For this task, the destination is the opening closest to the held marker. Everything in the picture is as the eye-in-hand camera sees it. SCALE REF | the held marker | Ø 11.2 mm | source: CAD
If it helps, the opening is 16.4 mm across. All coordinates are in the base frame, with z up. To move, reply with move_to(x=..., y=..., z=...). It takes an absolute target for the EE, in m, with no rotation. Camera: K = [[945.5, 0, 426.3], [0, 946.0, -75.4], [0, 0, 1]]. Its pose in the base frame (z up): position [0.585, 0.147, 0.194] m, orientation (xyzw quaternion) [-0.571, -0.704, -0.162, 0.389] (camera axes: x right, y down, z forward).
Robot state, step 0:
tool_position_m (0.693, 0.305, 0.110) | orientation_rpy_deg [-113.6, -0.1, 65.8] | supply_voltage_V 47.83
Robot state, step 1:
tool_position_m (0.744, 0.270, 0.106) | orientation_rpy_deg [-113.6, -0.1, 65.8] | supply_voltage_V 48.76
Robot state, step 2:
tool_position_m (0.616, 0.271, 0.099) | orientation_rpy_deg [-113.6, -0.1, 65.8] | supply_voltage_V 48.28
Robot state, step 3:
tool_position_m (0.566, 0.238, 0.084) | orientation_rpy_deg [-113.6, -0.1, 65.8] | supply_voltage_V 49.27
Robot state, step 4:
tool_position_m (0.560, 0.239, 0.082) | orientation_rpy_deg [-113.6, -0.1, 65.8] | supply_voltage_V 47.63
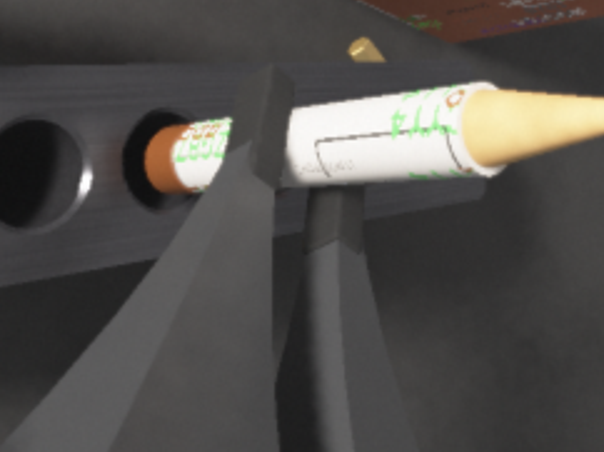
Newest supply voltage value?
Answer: 47.63 V

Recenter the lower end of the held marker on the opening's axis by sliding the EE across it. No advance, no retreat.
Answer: move_to(x=0.560, y=0.240, z=0.082)

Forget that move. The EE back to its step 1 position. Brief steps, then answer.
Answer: Now at (0.560, 0.239, 0.082)
Move by (0.184, 0.031, 0.024)
x: 0.560 + 0.184 = 0.744
y: 0.239 + 0.031 = 0.270
z: 0.082 + 0.024 = 0.106
Final answer: move_to(x=0.744, y=0.270, z=0.106)

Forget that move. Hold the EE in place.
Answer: move_to(x=0.560, y=0.239, z=0.082)
